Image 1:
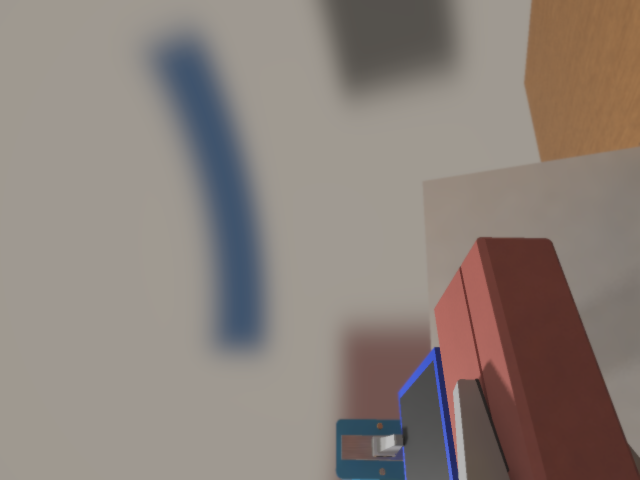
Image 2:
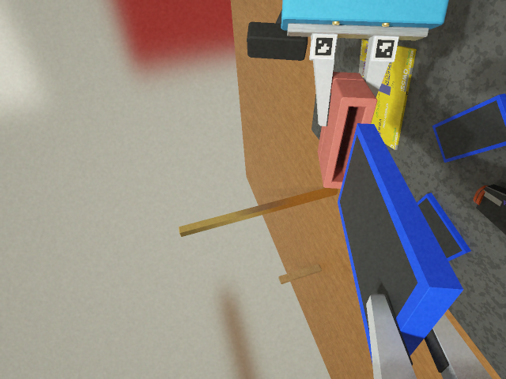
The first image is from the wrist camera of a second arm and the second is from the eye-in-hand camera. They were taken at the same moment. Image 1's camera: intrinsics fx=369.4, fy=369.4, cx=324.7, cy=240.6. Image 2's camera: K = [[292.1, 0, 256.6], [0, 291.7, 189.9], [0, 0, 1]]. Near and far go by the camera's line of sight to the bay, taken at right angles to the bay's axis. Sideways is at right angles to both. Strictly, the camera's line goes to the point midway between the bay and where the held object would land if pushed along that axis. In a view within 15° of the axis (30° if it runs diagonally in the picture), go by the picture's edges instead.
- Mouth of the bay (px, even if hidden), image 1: [477, 399]
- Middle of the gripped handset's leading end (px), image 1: [455, 416]
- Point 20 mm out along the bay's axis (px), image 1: [462, 407]
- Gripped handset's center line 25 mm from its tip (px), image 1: [440, 423]
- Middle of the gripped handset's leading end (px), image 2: [353, 167]
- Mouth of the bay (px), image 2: [347, 148]
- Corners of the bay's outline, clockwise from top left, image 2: [349, 107], [365, 107], [346, 182], [332, 182]
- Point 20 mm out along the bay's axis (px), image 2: [352, 163]
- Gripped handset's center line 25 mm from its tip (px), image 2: [361, 190]
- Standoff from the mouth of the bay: 28.3 mm
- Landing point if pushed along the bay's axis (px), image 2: [346, 145]
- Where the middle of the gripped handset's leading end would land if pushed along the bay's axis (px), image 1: [476, 405]

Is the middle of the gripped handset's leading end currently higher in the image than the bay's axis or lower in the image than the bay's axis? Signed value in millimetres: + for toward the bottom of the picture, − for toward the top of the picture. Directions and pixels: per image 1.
+1.5

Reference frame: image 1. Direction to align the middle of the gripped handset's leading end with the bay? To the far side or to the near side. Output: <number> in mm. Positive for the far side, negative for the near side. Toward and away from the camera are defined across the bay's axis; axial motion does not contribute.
+1.9

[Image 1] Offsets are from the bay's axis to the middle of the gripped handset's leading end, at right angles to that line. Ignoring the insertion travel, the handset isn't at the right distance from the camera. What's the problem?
It's too close to the camera.
